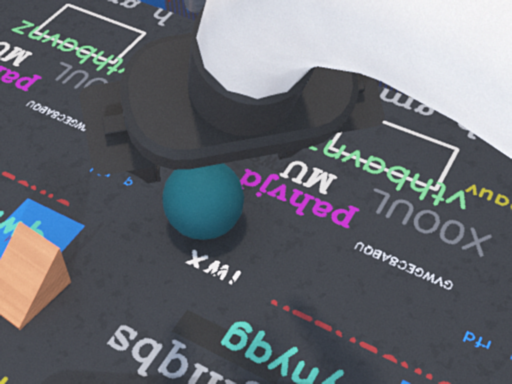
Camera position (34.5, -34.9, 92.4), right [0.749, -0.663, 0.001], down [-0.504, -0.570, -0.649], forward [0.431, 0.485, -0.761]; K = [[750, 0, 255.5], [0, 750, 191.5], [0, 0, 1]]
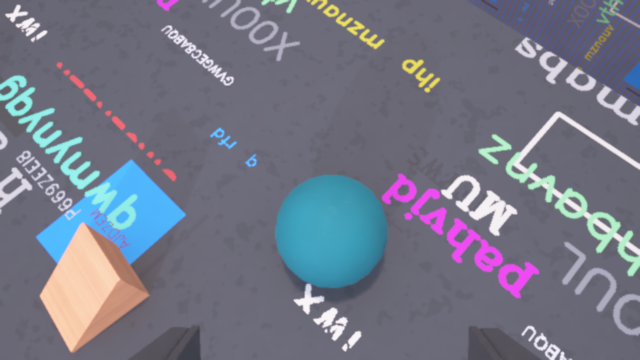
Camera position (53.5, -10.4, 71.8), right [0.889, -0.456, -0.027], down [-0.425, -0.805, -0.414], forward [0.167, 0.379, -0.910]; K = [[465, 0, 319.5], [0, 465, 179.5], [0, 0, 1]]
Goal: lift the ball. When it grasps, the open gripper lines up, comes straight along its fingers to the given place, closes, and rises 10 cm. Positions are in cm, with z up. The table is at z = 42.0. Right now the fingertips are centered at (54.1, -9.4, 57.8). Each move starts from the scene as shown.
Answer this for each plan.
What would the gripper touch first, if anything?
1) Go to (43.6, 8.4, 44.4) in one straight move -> Nothing
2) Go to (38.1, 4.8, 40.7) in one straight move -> The plastic wedge
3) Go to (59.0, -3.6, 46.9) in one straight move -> The ball
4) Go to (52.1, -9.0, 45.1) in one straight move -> Nothing
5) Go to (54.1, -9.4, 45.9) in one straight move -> Nothing
